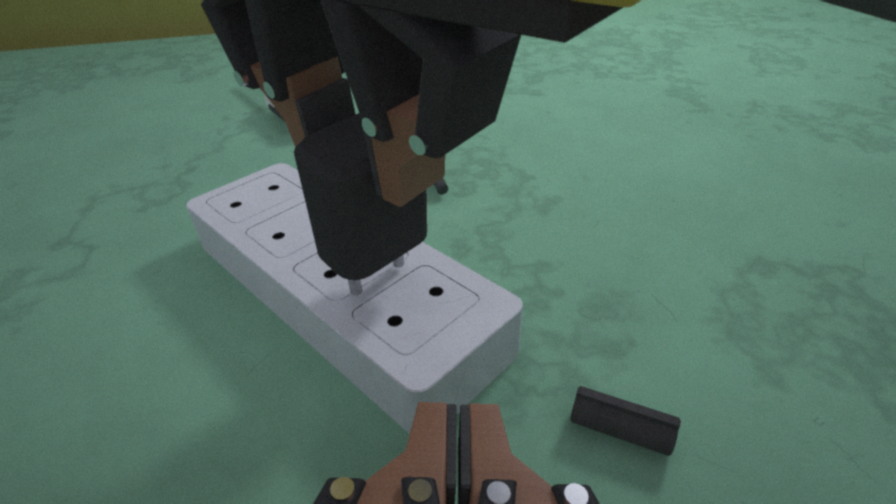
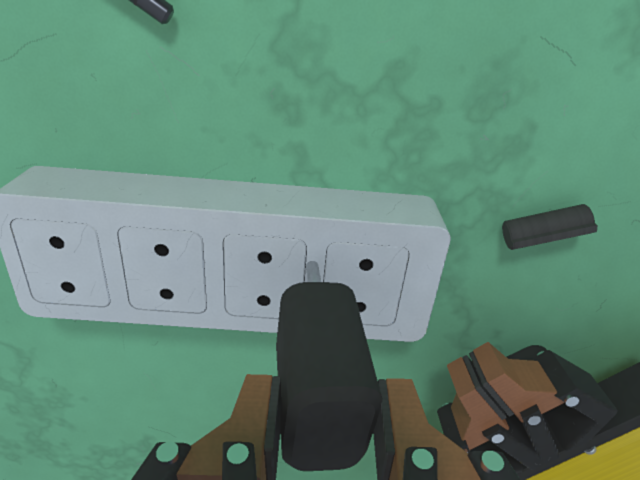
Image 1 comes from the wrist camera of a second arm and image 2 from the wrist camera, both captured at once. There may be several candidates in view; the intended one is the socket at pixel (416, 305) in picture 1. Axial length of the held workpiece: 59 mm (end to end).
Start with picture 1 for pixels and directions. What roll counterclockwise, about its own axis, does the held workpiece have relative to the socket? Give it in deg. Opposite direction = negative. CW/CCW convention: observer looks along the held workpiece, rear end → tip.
-2.2
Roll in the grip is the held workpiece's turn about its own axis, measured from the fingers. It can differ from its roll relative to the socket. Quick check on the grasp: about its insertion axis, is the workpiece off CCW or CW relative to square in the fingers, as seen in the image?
CW
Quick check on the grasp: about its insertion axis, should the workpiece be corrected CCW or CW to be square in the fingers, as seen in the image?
CCW
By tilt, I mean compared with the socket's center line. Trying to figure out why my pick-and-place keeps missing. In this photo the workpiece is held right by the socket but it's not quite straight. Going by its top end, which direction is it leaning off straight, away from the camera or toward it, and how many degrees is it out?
Toward the camera, 8.1°
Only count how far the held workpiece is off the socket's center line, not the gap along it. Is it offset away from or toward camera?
Away
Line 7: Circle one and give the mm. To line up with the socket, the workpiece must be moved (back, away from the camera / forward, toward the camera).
Forward, toward the camera, 15 mm
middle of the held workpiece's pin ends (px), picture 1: (378, 277)
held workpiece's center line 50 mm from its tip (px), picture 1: (363, 161)
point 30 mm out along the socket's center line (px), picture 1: (409, 233)
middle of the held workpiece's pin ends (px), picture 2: (308, 286)
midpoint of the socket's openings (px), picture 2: (362, 286)
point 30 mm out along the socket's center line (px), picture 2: (369, 346)
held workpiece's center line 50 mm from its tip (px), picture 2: (326, 408)
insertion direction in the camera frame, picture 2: [0.01, -0.52, 0.86]
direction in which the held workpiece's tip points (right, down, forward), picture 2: [-0.12, -0.57, 0.81]
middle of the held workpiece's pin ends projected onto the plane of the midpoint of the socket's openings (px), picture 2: (309, 283)
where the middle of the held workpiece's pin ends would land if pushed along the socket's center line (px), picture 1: (378, 280)
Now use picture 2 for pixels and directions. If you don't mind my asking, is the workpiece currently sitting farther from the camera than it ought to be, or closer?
closer
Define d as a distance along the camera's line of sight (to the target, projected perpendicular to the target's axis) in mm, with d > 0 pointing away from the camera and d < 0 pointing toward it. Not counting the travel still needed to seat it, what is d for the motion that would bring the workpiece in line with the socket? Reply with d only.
2
